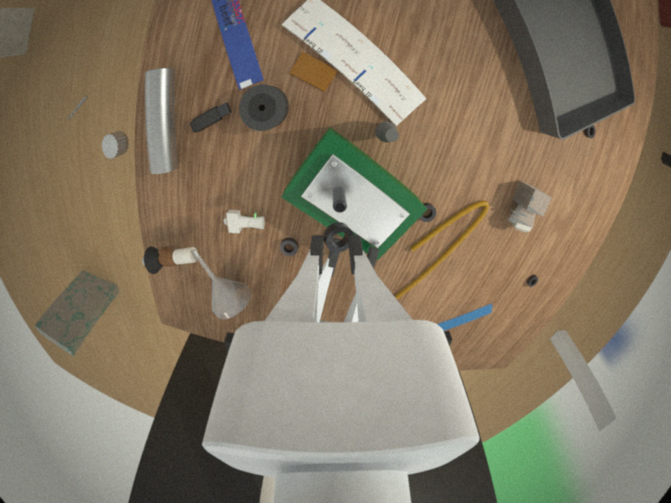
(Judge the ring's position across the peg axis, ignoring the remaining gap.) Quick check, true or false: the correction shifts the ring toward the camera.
True
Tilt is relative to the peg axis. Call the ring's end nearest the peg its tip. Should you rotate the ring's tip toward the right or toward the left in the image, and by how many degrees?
Toward the right, 19.3°
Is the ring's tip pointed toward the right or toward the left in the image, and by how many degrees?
Toward the left, 19.3°
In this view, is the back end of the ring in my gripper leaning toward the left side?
No
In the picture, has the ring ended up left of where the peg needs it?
Yes
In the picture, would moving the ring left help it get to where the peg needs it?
No
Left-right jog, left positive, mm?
-4 mm
